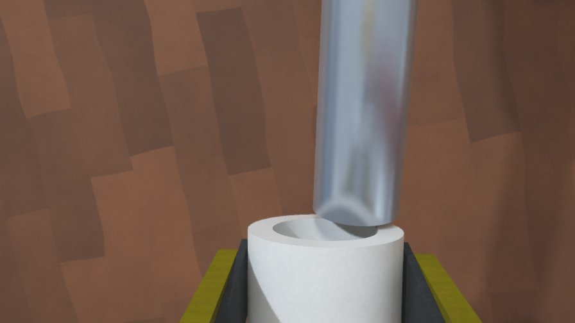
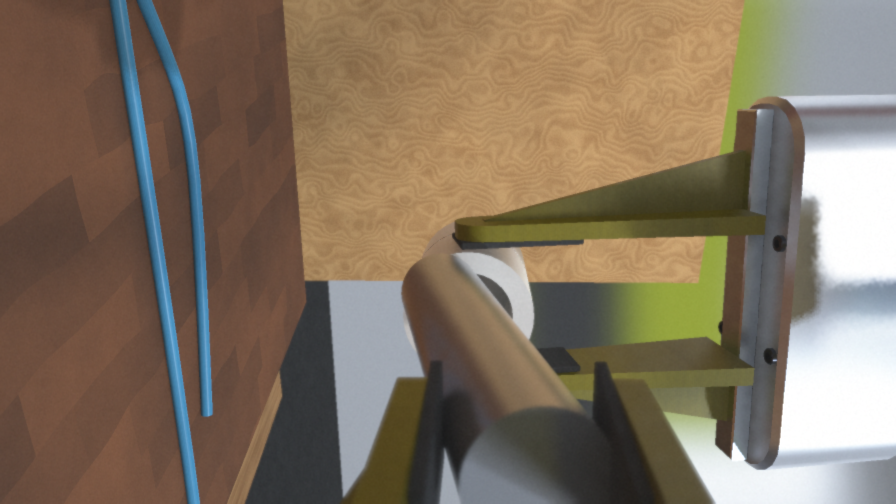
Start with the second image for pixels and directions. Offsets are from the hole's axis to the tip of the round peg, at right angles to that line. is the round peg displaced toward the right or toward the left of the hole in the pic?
toward the left

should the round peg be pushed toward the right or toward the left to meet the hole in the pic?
toward the right

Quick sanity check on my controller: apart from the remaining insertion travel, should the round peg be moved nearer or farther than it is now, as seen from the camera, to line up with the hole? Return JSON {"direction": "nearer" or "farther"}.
{"direction": "farther"}

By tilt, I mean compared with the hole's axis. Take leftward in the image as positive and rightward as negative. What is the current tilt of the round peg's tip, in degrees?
10°

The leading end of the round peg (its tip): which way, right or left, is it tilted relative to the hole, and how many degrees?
Left, 10°

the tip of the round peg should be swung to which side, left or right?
right

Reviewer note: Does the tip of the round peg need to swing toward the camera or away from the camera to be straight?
The tip needs to swing 3° toward the camera.

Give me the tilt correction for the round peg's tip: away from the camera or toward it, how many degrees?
Toward the camera, 3°
